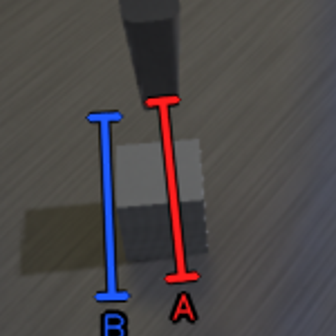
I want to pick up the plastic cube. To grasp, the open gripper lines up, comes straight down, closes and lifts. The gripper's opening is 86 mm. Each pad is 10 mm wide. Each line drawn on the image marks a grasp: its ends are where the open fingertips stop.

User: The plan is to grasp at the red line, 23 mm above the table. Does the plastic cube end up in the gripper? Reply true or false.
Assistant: true
